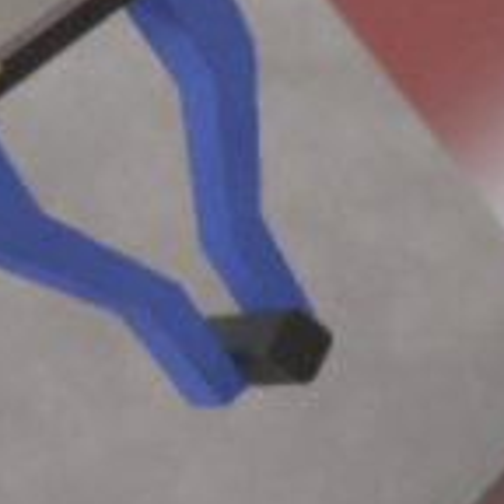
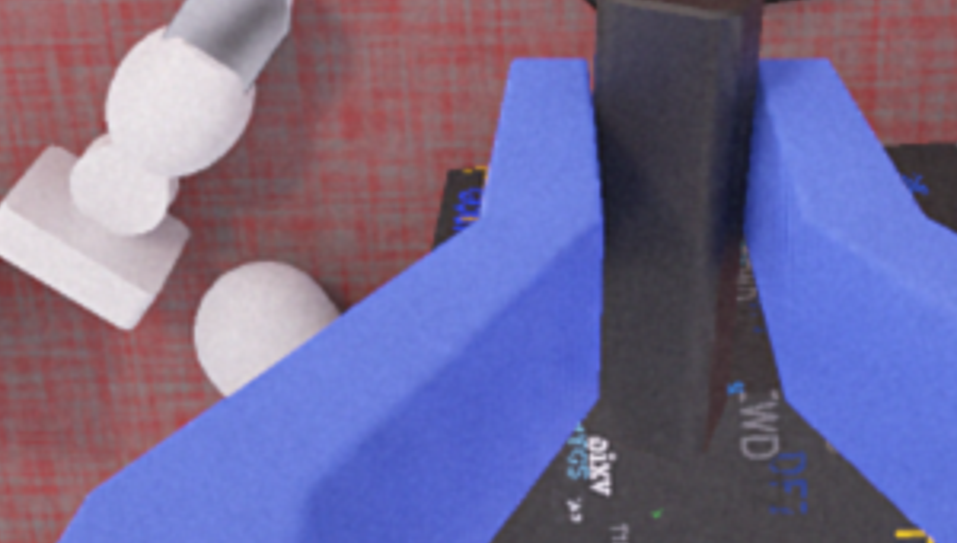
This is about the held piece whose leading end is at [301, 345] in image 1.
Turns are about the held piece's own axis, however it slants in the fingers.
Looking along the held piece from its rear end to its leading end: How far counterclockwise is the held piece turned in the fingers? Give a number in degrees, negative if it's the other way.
-22
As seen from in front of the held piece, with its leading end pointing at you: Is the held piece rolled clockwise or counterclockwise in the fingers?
counterclockwise
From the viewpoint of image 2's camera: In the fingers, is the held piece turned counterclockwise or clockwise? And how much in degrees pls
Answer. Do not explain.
22 degrees clockwise
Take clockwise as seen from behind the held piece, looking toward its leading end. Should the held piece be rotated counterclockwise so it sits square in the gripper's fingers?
yes
